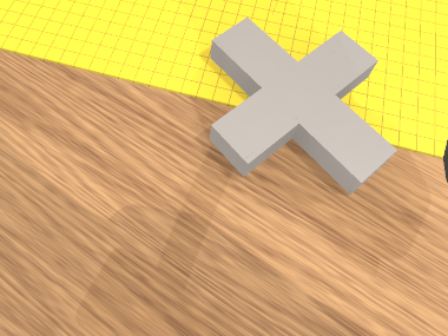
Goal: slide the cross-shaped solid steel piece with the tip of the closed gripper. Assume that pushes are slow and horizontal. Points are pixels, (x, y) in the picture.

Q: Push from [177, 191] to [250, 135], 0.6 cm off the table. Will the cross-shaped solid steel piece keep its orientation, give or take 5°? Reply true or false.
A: true
